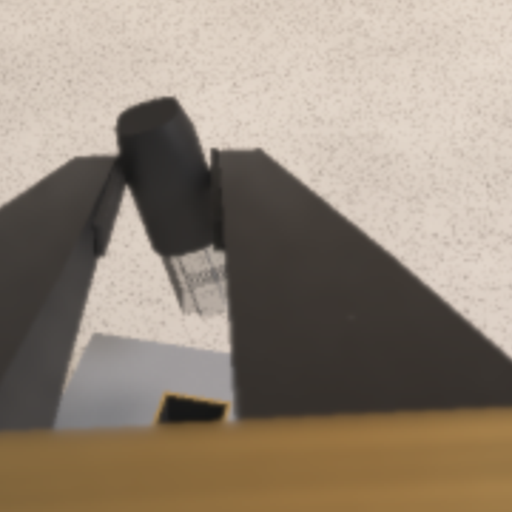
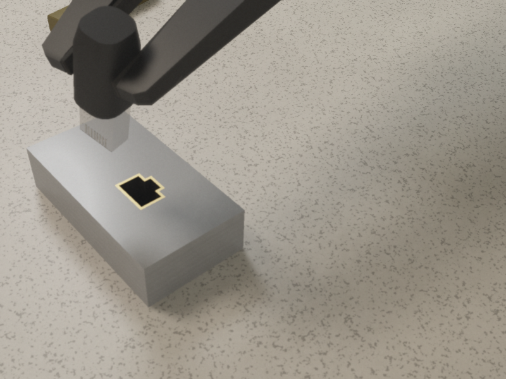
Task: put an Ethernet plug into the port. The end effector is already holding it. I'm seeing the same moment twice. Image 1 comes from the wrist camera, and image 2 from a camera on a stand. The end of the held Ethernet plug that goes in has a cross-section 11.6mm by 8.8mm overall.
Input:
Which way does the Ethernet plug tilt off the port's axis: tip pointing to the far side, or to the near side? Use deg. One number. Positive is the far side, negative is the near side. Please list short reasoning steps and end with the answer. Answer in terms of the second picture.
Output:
If it were straight, the Ethernet plug would be seen about 53° from end-on
It's seen about 39° from end-on
Its top leans 53 - 39 = 14° to the near side, so its tip points to the far side
Answer: 14
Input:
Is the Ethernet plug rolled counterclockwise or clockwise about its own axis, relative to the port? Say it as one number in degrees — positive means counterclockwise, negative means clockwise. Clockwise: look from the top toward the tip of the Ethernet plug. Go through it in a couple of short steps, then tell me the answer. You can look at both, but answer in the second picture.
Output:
Across its tip, its midline runs from x=88, y=123 to x=120, y=146
Matched to the port, that would run from x=92, y=120 to x=115, y=148
So it's rolled about 15° counterclockwise
Answer: 15
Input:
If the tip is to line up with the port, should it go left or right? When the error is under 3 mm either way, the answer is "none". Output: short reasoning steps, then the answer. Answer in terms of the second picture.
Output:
Tip at x=104, y=134, port at x=139, y=191
Gap along the axis ≈ 23.2 mm
Pushed straight in, it lands at x=113, y=195
Its miss has a component of 27.1 px left
Scale that way ≈ 3.38 px/mm
Offset = 27.1 / 3.38 = 8.0 mm
Answer: Right
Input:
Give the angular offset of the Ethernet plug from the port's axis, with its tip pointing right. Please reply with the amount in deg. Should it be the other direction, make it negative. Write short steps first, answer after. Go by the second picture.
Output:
Tip at x=104, y=134
30 mm back along its center line: x=106, y=54
If it were straight, that would be at x=89, y=37
The difference has a component of 15.3 px right
At about 4.23 px/mm, that's 15.3 / 4.23 = 3.6 mm
Its top leans asin(3.6 / 30) = 7° that way, so its tip points left
Answer: -7
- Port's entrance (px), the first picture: x=191, y=414
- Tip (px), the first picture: x=213, y=296
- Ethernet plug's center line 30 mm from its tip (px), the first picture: x=163, y=161
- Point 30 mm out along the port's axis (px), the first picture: x=184, y=292
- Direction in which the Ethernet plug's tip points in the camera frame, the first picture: [0.29, 0.89, 0.34]
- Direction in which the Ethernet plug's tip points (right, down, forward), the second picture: [-0.21, 0.57, 0.80]
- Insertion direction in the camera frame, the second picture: [-0.04, 0.74, 0.68]
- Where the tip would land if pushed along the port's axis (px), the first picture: x=217, y=387
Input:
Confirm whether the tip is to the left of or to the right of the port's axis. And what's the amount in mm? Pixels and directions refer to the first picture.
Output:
Right, 5.3 mm
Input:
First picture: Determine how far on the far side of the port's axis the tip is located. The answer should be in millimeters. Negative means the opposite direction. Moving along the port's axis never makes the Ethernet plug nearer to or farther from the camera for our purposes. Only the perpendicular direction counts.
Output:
6.1
